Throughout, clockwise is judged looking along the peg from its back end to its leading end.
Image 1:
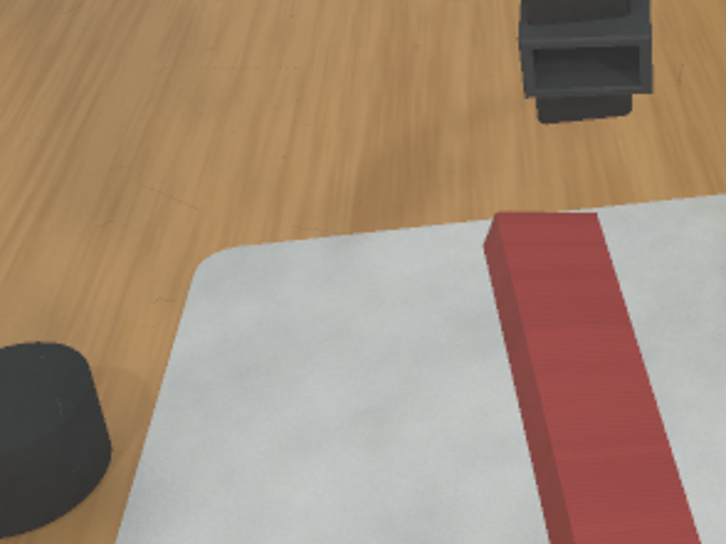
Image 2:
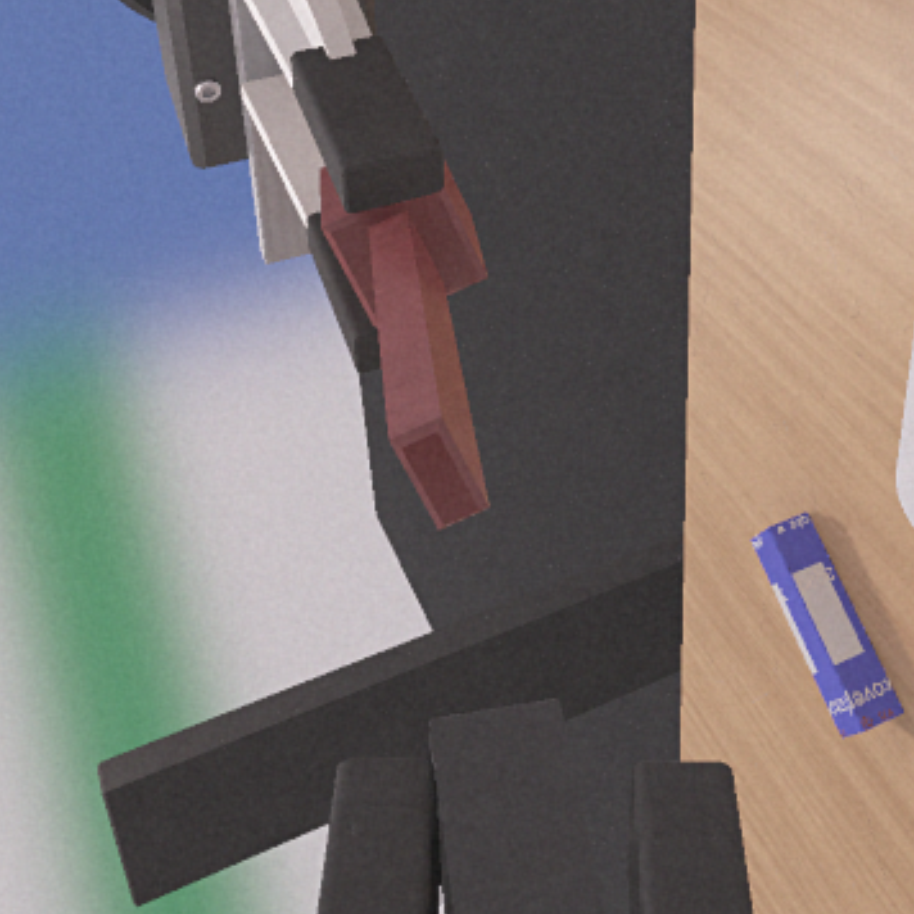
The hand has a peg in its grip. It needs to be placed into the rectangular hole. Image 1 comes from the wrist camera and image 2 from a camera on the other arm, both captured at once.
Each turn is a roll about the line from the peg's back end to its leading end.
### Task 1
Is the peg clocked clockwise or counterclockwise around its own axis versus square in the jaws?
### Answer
clockwise
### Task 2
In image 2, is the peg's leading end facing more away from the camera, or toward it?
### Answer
toward
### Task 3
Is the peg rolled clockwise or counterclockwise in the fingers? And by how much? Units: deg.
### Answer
22 deg clockwise
